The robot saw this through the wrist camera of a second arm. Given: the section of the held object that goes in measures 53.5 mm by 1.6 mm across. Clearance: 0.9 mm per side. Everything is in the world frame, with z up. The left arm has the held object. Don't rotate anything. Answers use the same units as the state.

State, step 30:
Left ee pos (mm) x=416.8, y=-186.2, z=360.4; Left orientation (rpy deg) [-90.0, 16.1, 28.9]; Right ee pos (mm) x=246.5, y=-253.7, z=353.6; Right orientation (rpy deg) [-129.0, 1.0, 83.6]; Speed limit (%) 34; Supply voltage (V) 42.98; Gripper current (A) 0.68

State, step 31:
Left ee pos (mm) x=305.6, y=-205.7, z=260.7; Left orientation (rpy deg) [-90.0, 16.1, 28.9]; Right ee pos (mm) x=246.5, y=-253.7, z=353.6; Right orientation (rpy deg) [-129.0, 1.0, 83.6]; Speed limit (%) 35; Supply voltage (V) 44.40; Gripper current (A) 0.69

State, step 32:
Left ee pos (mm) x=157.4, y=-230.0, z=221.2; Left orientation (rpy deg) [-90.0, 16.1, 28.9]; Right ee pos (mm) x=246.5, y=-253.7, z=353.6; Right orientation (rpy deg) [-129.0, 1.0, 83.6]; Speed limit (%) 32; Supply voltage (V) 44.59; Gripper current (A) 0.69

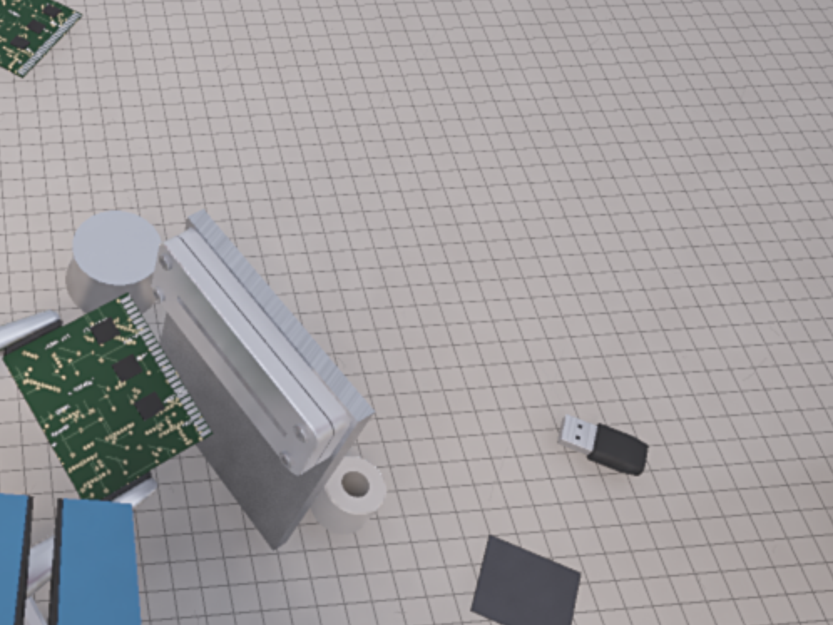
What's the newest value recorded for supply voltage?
44.59 V

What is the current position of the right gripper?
x=246.5, y=-253.7, z=353.6

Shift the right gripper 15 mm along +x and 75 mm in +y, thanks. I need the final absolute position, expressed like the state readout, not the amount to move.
x=261.5, y=-178.7, z=353.6
